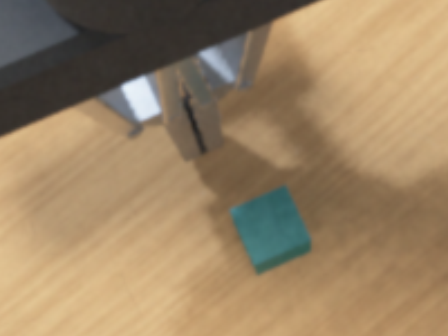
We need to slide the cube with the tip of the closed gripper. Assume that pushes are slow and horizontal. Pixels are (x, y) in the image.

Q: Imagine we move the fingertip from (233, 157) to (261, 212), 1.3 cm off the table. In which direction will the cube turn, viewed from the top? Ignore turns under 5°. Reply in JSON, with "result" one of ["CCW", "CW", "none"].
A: {"result": "none"}

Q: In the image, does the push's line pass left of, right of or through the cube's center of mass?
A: Through it

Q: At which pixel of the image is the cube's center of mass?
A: (271, 231)

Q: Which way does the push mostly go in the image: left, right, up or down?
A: down
